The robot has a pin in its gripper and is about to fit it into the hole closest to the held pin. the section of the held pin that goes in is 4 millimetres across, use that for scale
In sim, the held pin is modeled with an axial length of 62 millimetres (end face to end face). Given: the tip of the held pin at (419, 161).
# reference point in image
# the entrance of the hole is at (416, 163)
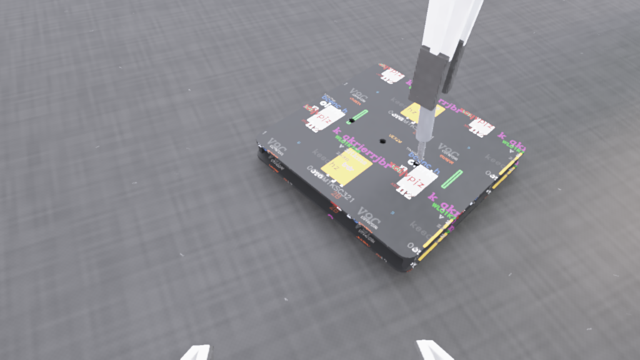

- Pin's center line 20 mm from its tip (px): (423, 137)
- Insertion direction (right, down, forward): [-0.04, 0.66, 0.75]
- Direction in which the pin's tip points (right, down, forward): [0.05, 0.66, 0.75]
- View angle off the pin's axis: 45 deg
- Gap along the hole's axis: 2 mm
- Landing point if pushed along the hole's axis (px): (418, 163)
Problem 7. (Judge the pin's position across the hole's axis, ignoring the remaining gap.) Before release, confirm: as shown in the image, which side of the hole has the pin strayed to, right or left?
Right
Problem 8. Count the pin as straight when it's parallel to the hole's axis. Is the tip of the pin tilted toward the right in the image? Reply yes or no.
yes
